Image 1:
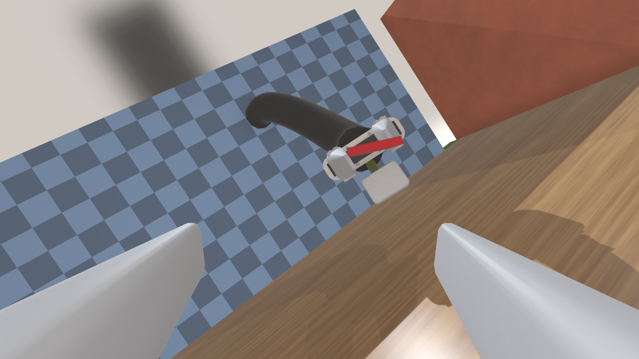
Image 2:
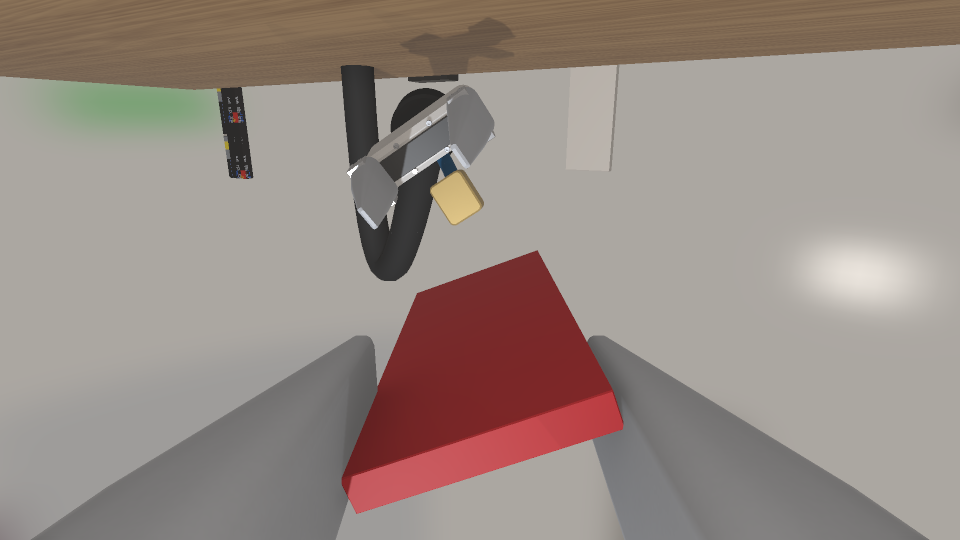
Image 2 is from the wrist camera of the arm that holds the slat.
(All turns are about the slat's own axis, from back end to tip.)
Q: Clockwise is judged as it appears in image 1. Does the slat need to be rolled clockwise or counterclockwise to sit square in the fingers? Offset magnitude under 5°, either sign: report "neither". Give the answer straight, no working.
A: Counterclockwise
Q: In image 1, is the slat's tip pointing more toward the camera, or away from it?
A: Toward
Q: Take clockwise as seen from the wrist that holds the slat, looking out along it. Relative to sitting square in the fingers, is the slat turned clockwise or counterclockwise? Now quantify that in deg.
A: Counterclockwise, 20.3°
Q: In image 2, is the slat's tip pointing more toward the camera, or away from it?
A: Away
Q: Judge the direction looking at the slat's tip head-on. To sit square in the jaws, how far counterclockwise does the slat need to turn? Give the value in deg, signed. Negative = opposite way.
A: 20.3
